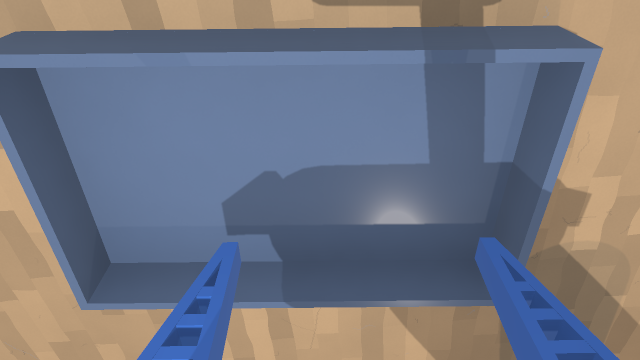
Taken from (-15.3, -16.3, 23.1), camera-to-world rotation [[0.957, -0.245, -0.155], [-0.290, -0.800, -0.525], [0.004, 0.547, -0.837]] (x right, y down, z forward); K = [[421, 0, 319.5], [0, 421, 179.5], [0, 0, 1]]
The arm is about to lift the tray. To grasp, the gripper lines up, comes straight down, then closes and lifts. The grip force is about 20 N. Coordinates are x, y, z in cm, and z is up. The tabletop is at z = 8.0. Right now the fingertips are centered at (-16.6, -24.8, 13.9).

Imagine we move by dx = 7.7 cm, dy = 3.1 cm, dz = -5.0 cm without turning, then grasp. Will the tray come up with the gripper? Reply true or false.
false

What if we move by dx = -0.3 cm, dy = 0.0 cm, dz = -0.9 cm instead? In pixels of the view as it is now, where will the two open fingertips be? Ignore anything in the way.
(234, 233) and (456, 230)

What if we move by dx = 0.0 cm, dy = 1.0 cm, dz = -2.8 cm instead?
(240, 173) and (448, 169)
